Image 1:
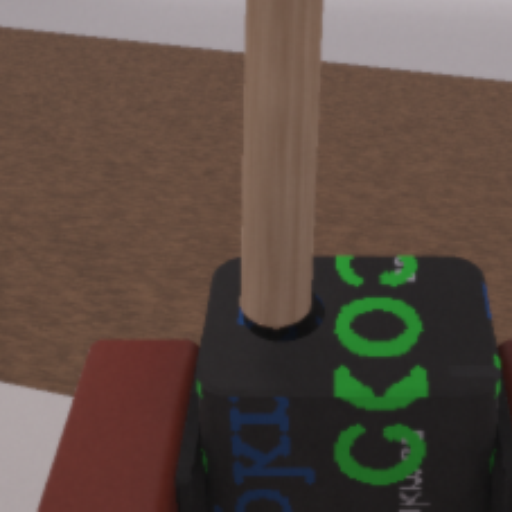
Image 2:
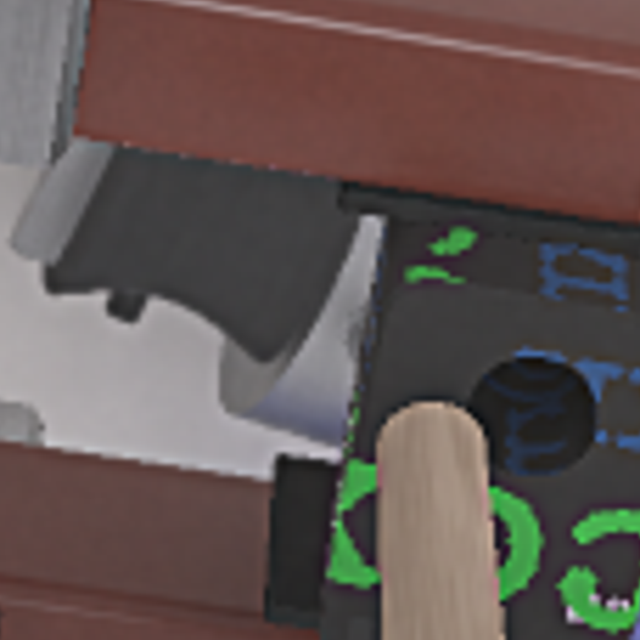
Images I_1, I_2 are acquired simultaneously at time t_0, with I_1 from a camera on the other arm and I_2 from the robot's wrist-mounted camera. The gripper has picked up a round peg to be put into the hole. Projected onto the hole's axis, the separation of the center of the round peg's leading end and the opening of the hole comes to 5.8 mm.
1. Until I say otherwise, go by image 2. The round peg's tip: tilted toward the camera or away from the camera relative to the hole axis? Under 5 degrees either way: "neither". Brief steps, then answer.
Tip at [430, 441]
10 mm back along its center line: [436, 539]
If it were straight, that would be at [424, 529]
The difference has a component of 9.1 px away from the camera
At about 15.48 px/mm, that's 9.1 / 15.48 = 0.6 mm
Its tail end leans asin(0.6 / 10) = 3° that way, so its tip points toward the camera
Final answer: neither

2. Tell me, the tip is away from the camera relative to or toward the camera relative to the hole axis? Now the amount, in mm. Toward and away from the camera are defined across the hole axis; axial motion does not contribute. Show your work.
Image 2: tip at [430, 441], hole at [532, 417]
Image 1: tip at [275, 311], hole at [283, 312]
Let g be the gap along the axis, d the offset away from image 2's camera, and s the offset to the right in image 2
s ≈ -6.3 mm
In image 2 it looks 1.5 mm out along the axis: 0.48 g + 0.88 d + 0.03 s = 1.5
In image 1 it looks 0.1 mm out along the axis: 0.75 g + 0.05 d + 0.66 s = 0.1
Solving: g = 5.8 mm, d = -1.2 mm
Final answer: Toward, 1.2 mm

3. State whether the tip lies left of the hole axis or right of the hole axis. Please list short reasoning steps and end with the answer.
Tip at [430, 441], hole at [532, 417]
Gap along the axis ≈ 5.8 mm
Pushed straight in, it lands at [433, 394]
Its miss has a component of 100.0 px left
Scale that way ≈ 15.86 px/mm
Offset = 100.0 / 15.86 = 6.3 mm
Final answer: Left

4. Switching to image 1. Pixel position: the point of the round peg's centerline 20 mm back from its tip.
[281, 122]

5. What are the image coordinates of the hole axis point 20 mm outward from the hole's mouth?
[278, 147]

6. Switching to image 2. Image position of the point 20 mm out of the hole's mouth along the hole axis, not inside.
[533, 594]

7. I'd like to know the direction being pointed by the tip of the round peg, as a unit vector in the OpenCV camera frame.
[-0.03, -0.35, 0.94]

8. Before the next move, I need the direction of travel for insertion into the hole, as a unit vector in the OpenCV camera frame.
[0.04, -0.29, 0.96]

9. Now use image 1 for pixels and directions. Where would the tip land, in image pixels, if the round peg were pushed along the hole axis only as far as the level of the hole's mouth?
[277, 358]
